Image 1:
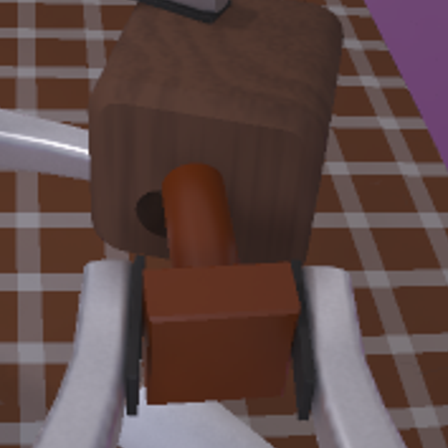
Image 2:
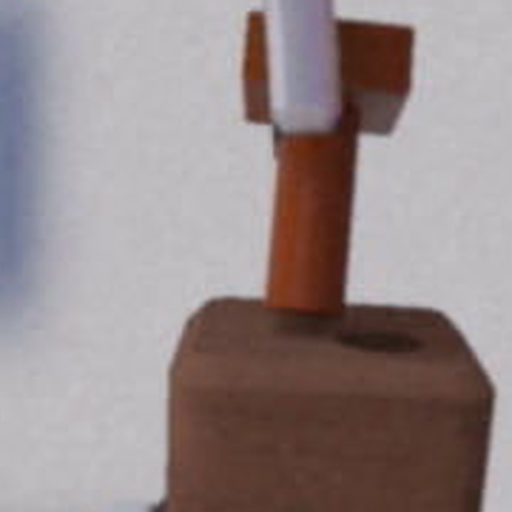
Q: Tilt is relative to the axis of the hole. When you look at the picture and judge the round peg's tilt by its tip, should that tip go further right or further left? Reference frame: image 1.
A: The tip should go further right.

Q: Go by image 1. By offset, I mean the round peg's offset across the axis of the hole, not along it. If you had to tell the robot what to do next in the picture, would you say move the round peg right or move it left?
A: I'd say move it left.

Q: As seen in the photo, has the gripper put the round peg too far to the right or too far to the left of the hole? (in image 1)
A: It has put it too far to the right.

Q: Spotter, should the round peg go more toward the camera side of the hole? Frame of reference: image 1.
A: No

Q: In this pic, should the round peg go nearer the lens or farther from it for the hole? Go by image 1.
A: Farther
